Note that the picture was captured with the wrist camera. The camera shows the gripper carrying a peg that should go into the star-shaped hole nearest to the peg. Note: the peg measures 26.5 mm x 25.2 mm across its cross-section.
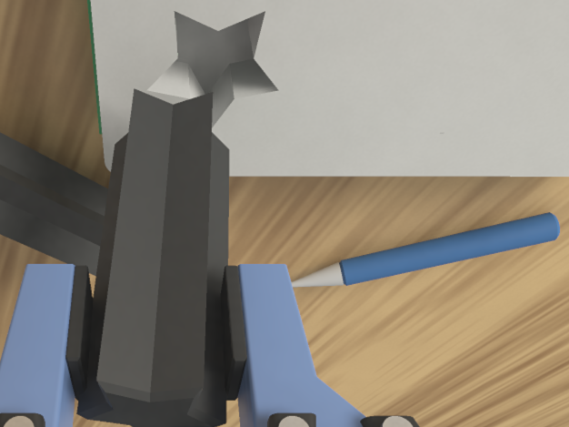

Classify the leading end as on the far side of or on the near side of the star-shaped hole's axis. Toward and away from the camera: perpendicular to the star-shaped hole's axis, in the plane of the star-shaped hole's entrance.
Far side

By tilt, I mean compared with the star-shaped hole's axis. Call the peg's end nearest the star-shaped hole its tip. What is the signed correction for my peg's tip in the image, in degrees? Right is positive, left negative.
-4.7°

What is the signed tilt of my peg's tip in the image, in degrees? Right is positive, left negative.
4.7°

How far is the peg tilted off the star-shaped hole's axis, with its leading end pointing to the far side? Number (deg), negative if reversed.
-6.5

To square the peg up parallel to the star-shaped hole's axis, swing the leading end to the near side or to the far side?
Far side

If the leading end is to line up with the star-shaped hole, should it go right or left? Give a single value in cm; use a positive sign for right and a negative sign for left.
1.0
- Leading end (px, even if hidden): (172, 128)
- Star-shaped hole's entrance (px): (214, 70)
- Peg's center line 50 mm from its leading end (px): (157, 322)
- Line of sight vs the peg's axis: 42.4°
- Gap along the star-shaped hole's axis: 0.6 cm
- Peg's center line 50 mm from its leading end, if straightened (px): (177, 304)
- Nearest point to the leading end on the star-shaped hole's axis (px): (216, 86)
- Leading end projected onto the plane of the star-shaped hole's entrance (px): (172, 111)
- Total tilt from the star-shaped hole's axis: 8.0°
